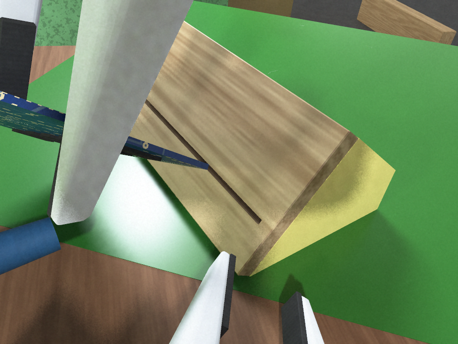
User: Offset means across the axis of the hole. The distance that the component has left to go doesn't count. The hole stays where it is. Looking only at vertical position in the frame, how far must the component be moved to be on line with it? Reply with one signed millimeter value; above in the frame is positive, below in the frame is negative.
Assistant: +9.9 mm
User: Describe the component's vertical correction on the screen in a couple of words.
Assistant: Move it up
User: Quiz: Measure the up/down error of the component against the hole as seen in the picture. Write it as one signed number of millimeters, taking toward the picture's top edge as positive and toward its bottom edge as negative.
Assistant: -9.9 mm
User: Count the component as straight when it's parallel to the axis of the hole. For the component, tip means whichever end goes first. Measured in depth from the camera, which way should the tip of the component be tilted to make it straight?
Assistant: Away from the camera
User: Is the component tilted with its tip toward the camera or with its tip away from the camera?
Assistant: It's tilted 3° with its tip toward the camera.
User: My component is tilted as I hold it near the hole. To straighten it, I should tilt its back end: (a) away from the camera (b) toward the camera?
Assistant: b
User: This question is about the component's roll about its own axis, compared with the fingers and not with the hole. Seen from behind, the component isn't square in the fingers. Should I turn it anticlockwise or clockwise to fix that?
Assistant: clockwise
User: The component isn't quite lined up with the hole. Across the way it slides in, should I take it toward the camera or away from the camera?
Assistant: toward
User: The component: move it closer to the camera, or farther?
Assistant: Closer
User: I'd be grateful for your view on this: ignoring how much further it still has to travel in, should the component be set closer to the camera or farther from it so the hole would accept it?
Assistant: closer
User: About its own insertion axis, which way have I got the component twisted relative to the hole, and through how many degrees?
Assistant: Counterclockwise, through 27 degrees.
